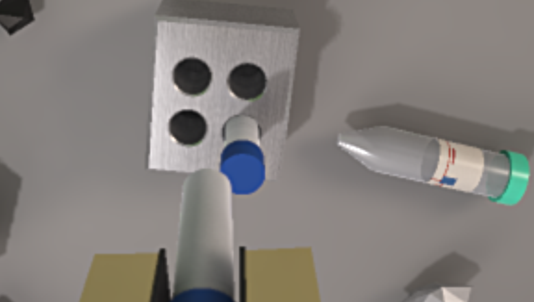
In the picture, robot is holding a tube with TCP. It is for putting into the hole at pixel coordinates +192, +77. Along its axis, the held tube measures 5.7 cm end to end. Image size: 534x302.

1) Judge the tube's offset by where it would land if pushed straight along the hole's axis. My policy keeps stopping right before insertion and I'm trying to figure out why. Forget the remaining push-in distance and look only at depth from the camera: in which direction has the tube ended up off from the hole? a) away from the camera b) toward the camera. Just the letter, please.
a
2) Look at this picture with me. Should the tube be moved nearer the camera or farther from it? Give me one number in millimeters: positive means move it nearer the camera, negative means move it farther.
+2.3 mm
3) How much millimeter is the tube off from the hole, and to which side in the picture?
8.2 mm to the right
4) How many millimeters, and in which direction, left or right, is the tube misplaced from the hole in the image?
8.2 mm, right
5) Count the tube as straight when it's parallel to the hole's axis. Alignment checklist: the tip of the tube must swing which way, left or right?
right
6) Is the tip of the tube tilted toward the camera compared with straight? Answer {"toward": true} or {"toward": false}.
{"toward": true}
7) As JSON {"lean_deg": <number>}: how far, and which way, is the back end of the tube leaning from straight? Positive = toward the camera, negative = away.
{"lean_deg": -3}
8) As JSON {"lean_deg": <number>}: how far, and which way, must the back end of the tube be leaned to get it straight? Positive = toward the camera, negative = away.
{"lean_deg": 3}
